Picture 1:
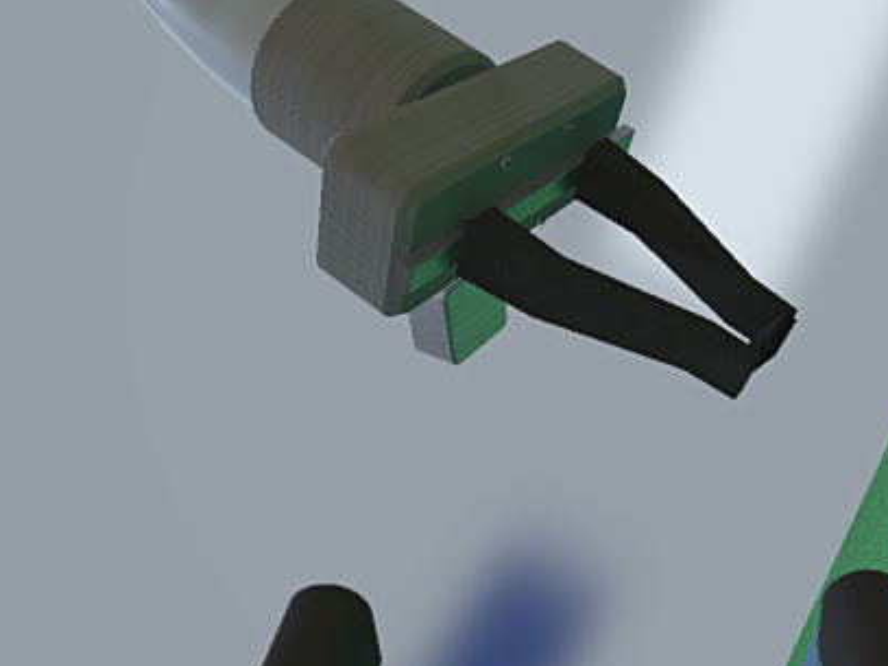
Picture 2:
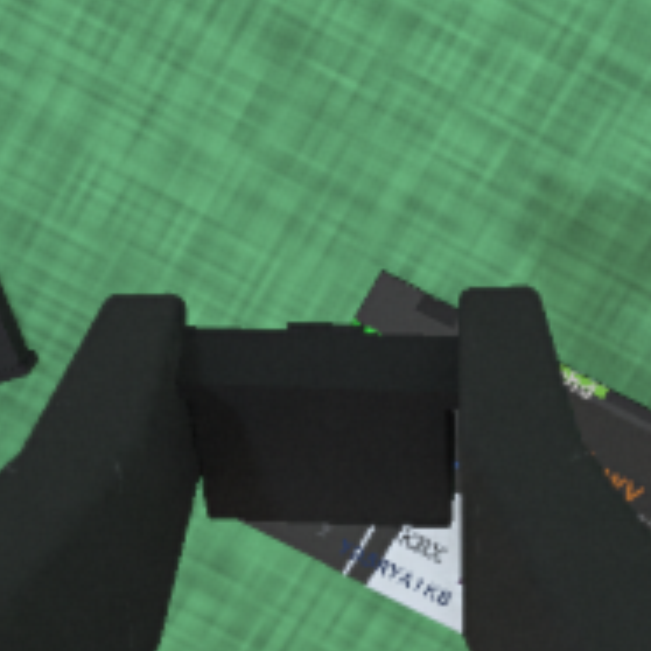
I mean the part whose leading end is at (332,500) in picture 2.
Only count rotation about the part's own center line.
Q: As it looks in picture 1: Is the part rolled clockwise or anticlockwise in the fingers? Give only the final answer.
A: anticlockwise
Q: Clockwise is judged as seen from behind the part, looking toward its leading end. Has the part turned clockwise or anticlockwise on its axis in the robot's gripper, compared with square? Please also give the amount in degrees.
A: 4° clockwise
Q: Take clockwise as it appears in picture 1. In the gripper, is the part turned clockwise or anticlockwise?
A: anticlockwise
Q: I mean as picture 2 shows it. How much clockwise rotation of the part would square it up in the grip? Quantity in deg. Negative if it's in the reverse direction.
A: -4
